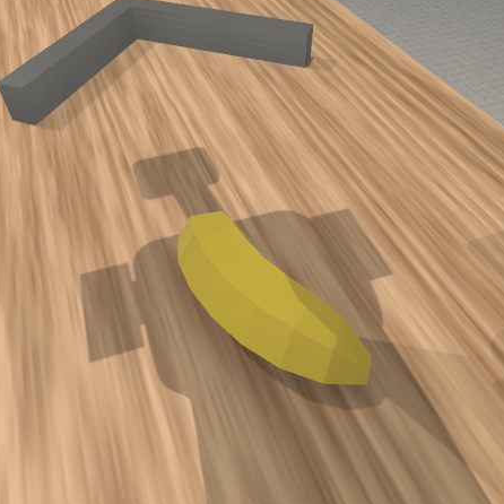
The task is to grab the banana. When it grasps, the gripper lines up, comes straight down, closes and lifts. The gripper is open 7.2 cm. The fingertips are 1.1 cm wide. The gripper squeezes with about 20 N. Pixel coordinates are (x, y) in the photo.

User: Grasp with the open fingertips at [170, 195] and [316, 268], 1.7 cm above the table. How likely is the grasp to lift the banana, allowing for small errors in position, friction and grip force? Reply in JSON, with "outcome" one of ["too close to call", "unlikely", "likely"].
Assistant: {"outcome": "unlikely"}
